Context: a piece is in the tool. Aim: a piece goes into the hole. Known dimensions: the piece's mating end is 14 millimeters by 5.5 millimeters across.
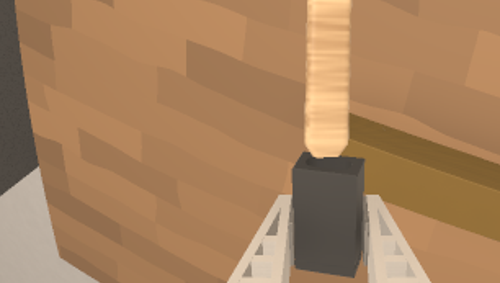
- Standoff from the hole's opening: 4.1 mm
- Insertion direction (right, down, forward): [0.00, 0.96, 0.29]
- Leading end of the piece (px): (326,156)
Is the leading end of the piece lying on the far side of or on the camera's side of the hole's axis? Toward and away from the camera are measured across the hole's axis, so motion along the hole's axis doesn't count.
Camera's side
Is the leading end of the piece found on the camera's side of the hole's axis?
Yes
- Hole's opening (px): (328,163)
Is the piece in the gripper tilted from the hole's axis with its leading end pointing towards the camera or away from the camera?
Towards
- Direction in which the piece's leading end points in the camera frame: [-0.02, 1.00, 0.02]
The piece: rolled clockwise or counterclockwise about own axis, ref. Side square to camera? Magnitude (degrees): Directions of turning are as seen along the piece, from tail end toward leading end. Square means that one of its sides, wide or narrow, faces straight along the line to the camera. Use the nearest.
Counterclockwise, 16 degrees
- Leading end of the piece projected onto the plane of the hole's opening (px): (326,167)
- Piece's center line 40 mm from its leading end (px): (329,27)
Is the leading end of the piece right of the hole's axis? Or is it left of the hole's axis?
Left
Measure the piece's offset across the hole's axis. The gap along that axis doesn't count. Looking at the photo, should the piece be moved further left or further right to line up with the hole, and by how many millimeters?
Further right, 0.8 mm
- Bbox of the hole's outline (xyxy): [305, 156, 352, 169]
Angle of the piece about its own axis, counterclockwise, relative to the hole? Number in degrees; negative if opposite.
30
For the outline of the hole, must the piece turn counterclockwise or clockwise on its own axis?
Clockwise
